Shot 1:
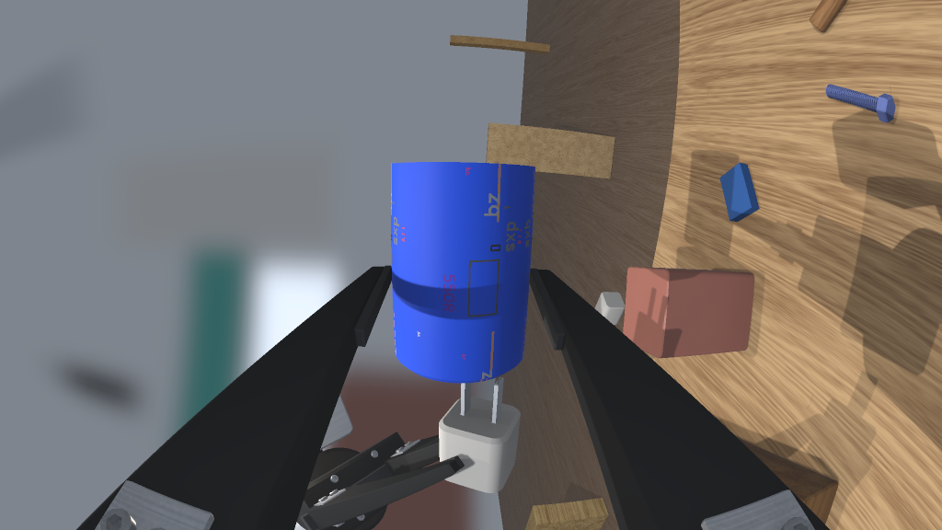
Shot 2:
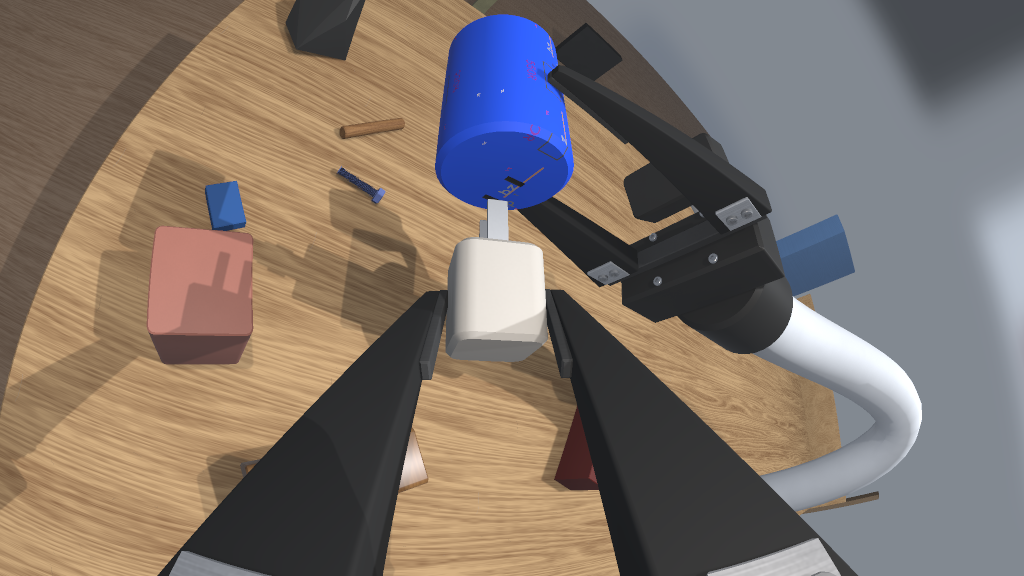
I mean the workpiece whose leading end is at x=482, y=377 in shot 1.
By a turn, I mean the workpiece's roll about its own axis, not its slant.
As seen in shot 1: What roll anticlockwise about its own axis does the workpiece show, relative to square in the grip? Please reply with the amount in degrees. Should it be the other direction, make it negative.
13
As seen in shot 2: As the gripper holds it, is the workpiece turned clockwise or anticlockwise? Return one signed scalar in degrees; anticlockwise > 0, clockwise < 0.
-13
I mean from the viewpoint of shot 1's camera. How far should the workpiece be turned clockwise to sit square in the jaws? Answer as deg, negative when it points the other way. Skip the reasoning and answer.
13
